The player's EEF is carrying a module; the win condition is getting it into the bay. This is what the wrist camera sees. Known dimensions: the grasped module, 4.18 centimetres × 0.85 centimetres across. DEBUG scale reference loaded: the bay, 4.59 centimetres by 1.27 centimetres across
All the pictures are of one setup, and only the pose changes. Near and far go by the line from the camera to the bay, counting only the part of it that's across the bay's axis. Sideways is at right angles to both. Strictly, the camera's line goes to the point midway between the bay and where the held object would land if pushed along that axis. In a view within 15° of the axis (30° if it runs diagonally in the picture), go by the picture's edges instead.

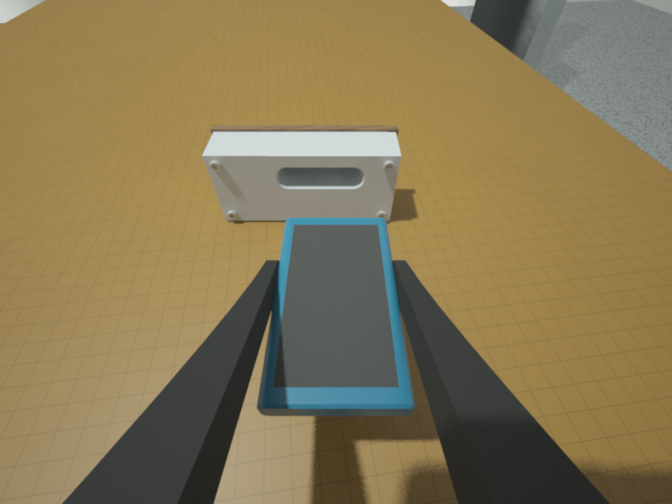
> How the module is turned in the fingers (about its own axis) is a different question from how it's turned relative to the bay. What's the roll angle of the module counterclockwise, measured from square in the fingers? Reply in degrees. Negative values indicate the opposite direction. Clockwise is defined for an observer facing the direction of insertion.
0
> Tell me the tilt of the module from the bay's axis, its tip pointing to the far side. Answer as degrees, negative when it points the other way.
+2
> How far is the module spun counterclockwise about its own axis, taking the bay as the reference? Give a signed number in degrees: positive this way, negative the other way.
0
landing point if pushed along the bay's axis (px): [336, 159]

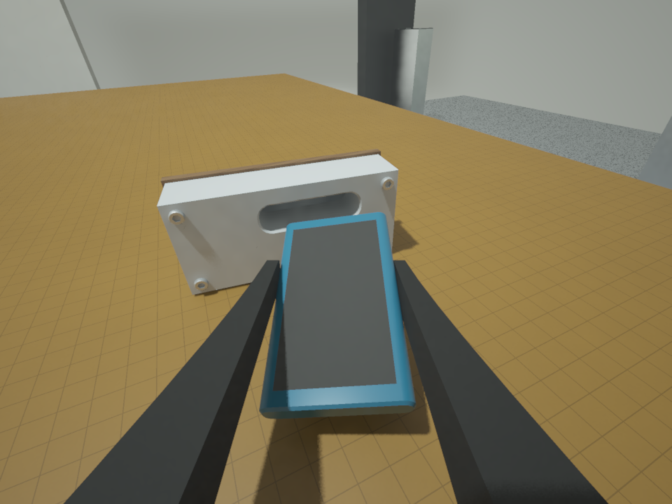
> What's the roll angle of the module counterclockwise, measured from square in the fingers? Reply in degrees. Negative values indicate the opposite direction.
+10
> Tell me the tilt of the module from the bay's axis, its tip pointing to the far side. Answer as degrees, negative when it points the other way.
-6
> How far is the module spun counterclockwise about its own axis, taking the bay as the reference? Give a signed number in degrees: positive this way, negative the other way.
+10
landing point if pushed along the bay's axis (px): [326, 209]
